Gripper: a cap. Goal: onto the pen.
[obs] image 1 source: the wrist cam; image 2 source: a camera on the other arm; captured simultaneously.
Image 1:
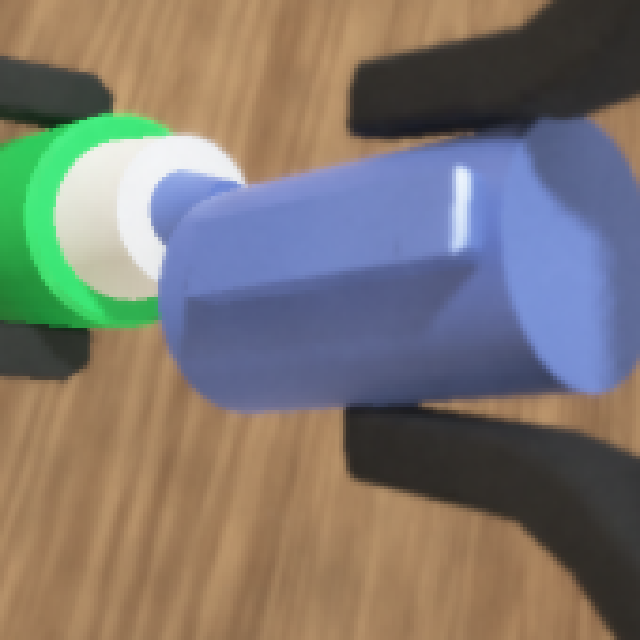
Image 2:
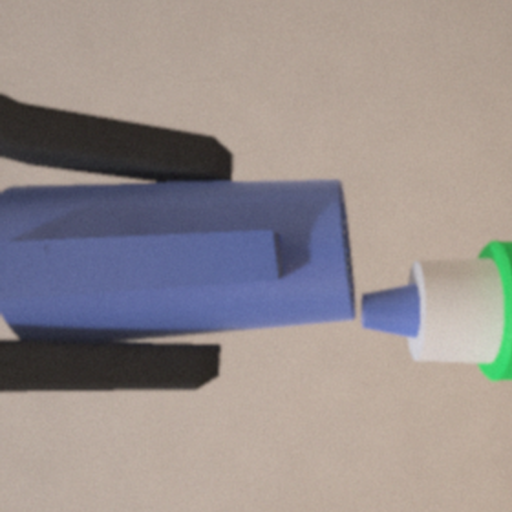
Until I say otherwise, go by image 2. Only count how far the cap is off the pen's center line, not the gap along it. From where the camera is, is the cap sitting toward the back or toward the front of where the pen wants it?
back
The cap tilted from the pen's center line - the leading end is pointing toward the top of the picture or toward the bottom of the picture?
Up
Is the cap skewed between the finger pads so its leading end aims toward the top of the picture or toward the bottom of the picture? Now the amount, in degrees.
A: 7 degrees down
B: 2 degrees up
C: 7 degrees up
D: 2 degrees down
C
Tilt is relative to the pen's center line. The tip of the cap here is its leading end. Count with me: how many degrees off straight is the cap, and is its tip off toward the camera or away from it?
7 degrees, toward the camera.
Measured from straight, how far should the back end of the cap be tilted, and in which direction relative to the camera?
7°, toward the camera
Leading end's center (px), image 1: [245, 302]
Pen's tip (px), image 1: [229, 206]
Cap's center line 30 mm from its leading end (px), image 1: [576, 253]
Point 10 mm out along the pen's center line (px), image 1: [307, 195]
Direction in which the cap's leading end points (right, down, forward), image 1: [-0.76, 0.12, 0.64]
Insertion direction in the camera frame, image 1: [-0.67, 0.04, 0.75]
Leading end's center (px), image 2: [349, 250]
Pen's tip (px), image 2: [362, 310]
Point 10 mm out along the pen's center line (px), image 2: [269, 310]
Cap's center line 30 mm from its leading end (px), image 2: [43, 267]
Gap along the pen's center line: 1.4 mm
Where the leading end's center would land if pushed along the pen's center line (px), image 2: [361, 251]
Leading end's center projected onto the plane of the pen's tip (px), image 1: [235, 302]
